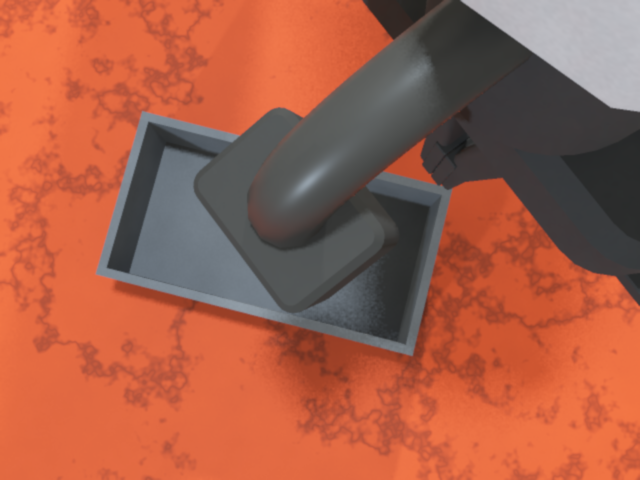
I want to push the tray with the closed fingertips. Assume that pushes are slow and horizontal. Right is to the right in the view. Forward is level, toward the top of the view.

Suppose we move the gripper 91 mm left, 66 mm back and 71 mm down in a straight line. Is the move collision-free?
No
